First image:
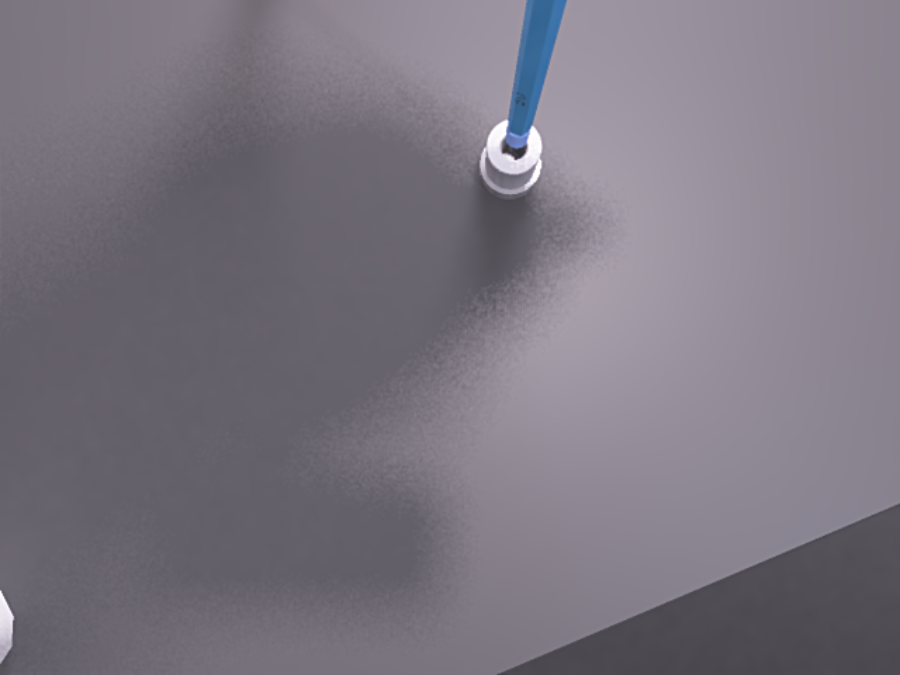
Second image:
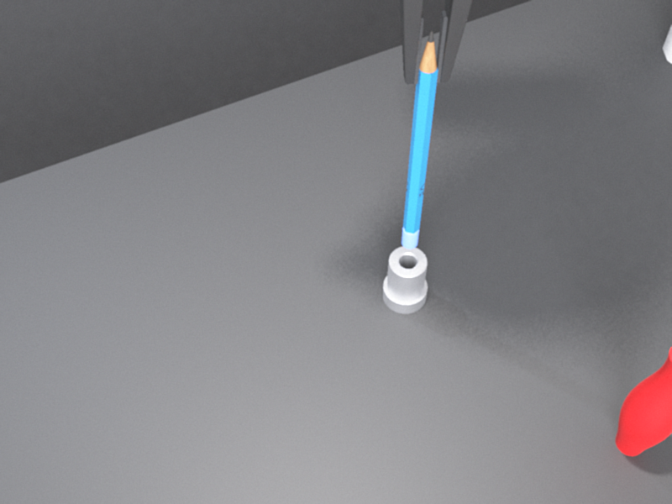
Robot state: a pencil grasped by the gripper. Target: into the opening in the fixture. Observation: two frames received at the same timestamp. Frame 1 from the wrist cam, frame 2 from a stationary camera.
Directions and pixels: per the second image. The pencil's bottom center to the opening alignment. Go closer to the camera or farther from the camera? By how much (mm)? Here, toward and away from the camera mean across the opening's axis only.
closer, 0.8 mm
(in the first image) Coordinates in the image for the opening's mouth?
[514, 146]
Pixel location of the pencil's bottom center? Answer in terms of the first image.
[516, 137]
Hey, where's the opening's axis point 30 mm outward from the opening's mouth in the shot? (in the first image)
[519, 120]
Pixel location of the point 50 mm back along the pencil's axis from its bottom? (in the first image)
[528, 82]
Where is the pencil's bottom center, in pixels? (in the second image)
[409, 243]
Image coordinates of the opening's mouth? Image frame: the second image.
[408, 261]
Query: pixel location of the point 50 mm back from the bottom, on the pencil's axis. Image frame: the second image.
[416, 181]
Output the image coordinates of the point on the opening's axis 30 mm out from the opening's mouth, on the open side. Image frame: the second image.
[411, 226]
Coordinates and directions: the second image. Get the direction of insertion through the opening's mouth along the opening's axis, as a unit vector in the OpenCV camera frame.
[0.01, 0.61, 0.80]
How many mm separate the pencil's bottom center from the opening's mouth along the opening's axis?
14.6 mm
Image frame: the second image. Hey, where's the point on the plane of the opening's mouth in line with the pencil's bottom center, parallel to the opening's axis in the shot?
[407, 259]
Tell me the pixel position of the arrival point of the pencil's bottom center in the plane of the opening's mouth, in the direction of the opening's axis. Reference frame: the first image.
[514, 148]
